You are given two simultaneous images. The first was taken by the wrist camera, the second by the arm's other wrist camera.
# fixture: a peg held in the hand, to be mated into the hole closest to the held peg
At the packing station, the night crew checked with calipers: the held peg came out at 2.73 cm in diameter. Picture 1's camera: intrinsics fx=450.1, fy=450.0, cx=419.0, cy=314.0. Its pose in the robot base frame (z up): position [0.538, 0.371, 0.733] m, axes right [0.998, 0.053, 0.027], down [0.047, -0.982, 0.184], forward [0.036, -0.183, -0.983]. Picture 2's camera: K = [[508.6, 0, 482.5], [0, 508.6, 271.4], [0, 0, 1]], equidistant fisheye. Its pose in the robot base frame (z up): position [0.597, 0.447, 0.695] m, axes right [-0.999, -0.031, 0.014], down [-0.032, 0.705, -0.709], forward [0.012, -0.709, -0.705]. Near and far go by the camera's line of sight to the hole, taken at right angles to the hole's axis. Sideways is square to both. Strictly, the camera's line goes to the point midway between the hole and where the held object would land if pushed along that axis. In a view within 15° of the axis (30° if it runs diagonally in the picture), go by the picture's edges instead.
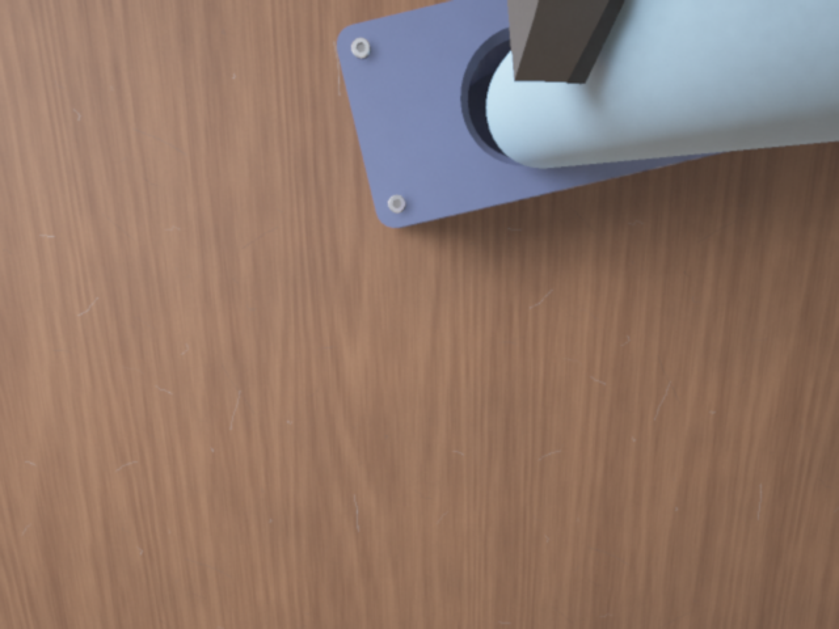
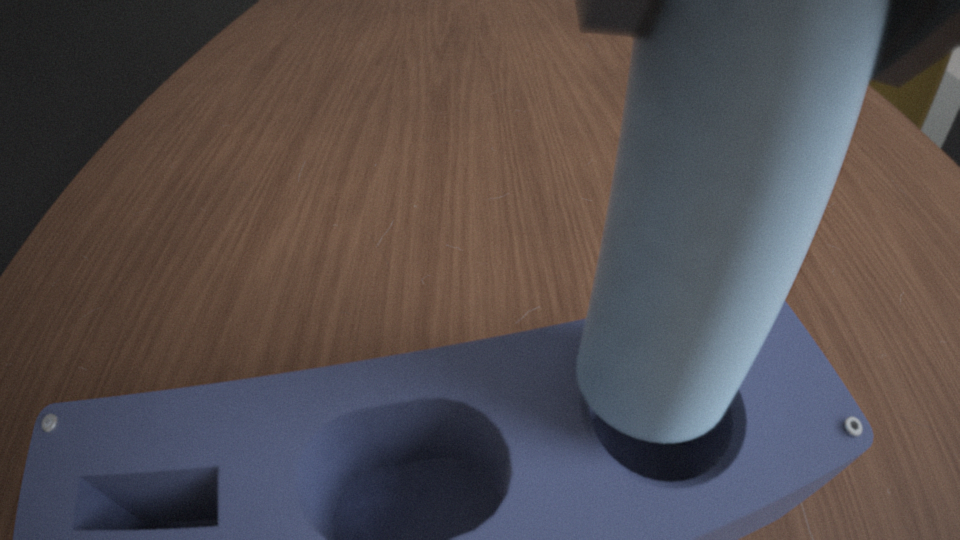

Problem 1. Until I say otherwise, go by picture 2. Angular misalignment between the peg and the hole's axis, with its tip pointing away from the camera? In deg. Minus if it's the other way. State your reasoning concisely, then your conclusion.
Tip at (654, 375)
50 mm back along its center line: (744, 85)
If it were straight, that would be at (763, 103)
The difference has a component of 12.2 px away from the camera
At about 2.87 px/mm, that's 12.2 / 2.87 = 4.3 mm
Its back end leans asin(4.3 / 50) = 5° that way, so its tip points towards the camera
Answer: -5

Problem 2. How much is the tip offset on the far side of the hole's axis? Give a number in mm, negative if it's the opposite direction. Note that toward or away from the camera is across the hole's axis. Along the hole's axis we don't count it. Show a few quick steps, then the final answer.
Picture 2: tip at (654, 375), hole at (667, 406)
Picture 1: tip at (546, 105), hole at (526, 96)
Let g be the gap along the axis, d the offset away from picture 2's camera, and s the offset to the right in picture 2
s ≈ -4.6 mm
In picture 2 it looks 3.5 mm out along the axis: 0.58 g + 0.81 d + 0.03 s = 3.5
In picture 1 it looks 1.8 mm out along the axis: 0.35 g - 0.93 d - 0.09 s = 1.8
Solving: g = 5.5 mm, d = 0.6 mm
Answer: +0.6

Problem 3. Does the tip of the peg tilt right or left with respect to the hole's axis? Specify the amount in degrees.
Right, 3°

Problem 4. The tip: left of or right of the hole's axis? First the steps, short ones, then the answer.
Tip at (654, 375), hole at (667, 406)
Gap along the axis ≈ 5.4 mm
Pushed straight in, it lands at (646, 392)
Its miss has a component of 25.0 px left
Scale that way ≈ 5.49 px/mm
Offset = 25.0 / 5.49 = 4.6 mm
Answer: Left

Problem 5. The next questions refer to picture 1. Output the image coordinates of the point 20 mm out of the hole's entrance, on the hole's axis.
(553, 66)

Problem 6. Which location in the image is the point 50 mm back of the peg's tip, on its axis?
(668, 37)

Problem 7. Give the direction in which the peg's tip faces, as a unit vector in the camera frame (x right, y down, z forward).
[-0.02, -0.28, 0.96]

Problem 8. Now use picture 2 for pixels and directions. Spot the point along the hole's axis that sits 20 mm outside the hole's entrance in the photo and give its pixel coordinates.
(705, 336)

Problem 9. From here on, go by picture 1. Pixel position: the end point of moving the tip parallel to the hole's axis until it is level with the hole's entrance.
(539, 111)
